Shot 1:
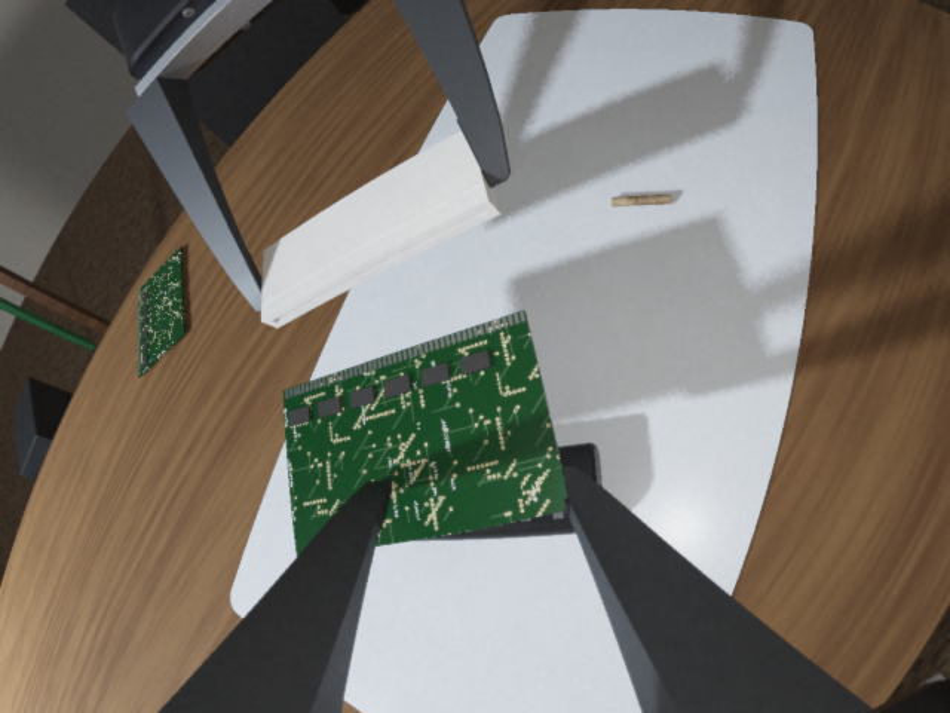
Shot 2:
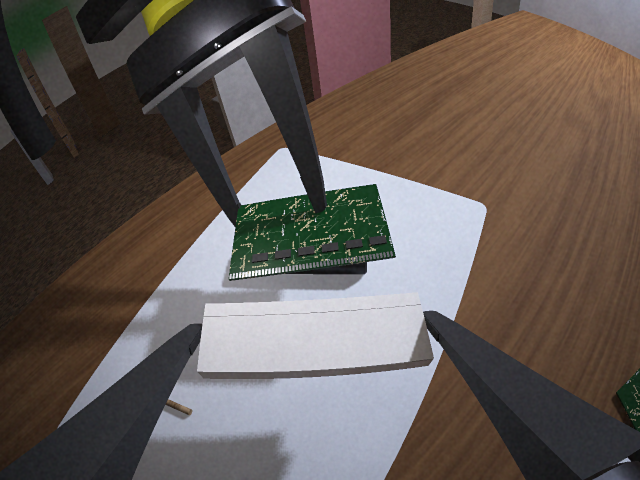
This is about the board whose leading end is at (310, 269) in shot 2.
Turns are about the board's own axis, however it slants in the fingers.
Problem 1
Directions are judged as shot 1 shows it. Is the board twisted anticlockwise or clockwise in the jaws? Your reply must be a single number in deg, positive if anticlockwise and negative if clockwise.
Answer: 20

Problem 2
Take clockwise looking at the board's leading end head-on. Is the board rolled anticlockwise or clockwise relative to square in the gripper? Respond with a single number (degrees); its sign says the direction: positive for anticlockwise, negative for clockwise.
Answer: -20

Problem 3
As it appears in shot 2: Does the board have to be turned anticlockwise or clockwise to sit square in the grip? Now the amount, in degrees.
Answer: anticlockwise, 20°

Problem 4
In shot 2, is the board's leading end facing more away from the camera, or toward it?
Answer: toward
